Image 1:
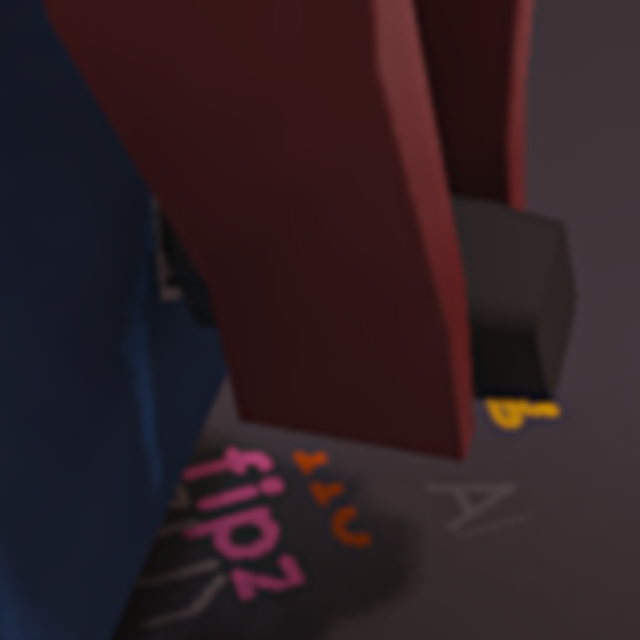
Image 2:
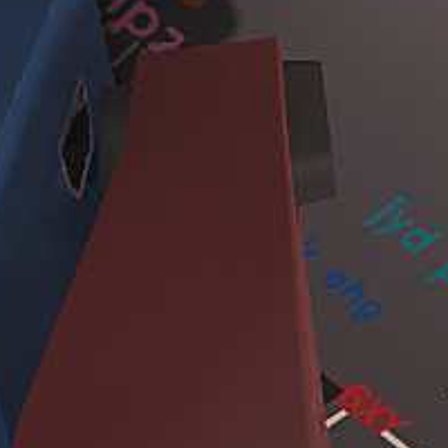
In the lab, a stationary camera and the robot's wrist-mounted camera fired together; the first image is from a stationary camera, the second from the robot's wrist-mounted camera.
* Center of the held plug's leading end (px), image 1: [193, 255]
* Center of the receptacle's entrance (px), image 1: [175, 204]
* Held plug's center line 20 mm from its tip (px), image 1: [404, 289]
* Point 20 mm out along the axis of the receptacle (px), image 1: [384, 238]
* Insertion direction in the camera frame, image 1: [-0.94, -0.17, 0.29]
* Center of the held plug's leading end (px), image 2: [104, 153]
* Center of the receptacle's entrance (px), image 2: [78, 141]
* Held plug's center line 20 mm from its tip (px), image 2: [235, 138]
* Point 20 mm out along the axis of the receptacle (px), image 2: [212, 126]
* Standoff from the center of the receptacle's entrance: 2.9 mm
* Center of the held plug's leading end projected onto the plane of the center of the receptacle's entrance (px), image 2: [86, 155]
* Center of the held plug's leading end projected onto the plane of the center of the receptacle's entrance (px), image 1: [163, 250]
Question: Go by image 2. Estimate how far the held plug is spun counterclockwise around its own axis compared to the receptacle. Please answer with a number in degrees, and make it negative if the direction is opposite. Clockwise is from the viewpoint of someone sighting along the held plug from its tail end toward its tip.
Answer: 24
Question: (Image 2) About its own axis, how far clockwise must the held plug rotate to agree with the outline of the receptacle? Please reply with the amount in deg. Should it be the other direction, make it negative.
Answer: 24
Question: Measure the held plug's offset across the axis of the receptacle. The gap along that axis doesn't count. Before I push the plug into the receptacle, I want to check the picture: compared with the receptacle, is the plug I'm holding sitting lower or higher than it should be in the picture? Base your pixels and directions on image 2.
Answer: lower
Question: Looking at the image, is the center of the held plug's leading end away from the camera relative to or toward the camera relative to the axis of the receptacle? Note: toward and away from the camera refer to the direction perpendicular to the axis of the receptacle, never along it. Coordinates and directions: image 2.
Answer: Away
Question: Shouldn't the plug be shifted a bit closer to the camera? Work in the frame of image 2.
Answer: Yes
